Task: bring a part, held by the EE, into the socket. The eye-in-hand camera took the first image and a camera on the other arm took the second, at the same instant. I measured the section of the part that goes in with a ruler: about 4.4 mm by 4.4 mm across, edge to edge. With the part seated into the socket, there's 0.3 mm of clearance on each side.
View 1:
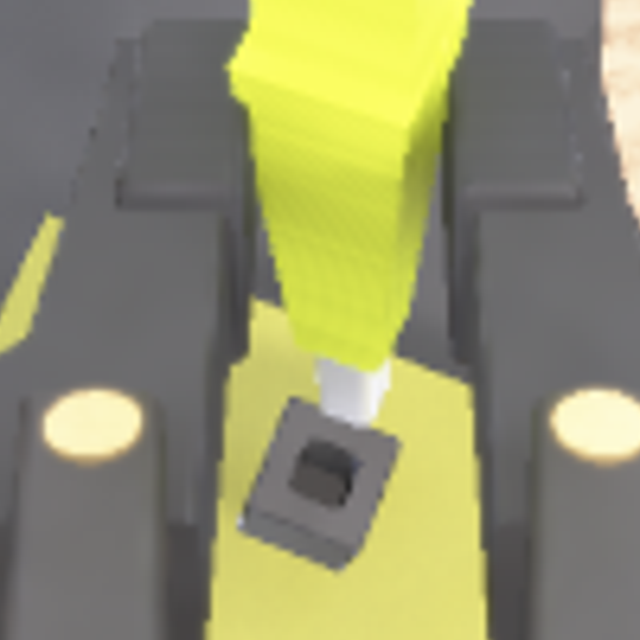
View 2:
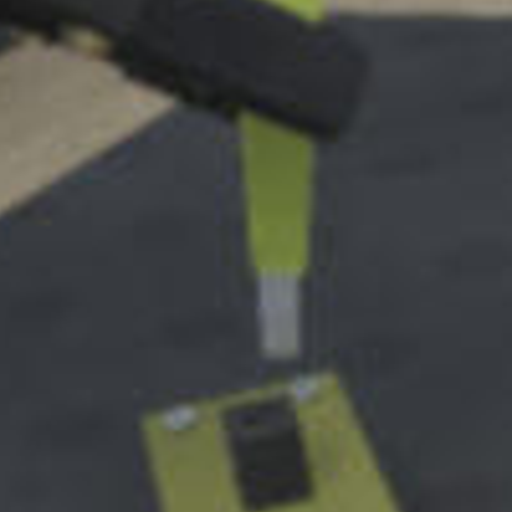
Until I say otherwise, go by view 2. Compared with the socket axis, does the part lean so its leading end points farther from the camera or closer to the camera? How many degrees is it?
Closer, 13°

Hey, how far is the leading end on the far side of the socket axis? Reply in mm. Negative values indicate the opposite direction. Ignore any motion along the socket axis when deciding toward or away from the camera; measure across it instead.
0.7

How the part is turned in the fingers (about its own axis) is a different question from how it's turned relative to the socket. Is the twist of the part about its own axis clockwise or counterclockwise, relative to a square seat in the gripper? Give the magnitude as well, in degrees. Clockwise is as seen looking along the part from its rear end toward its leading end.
Can't tell exactly from this view: somewhere between 38° clockwise and 10° clockwise. A closer look or another angle would help.

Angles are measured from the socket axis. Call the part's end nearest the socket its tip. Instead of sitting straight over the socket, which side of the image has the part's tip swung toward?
Left

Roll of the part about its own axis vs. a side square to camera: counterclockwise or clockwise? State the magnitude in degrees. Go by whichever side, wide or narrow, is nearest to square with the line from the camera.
Hard to tell from this view: somewhere between 30° clockwise and 44° counterclockwise. A closer look or another angle would help.

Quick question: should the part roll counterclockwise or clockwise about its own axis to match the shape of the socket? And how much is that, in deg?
Hard to tell from this view: somewhere between 4° clockwise and 25° counterclockwise. A closer look or another angle would help.
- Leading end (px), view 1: (352, 398)
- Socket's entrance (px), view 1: (325, 473)
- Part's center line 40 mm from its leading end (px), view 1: (351, 105)
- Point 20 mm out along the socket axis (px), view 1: (353, 424)
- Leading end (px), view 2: (280, 352)
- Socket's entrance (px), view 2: (258, 414)
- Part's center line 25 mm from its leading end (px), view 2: (277, 166)
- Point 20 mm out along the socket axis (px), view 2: (230, 283)
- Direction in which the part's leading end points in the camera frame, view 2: [0.00, 0.95, 0.31]
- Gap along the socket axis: 8.3 mm
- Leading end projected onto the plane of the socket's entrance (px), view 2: (291, 405)
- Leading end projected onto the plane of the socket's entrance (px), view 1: (341, 419)
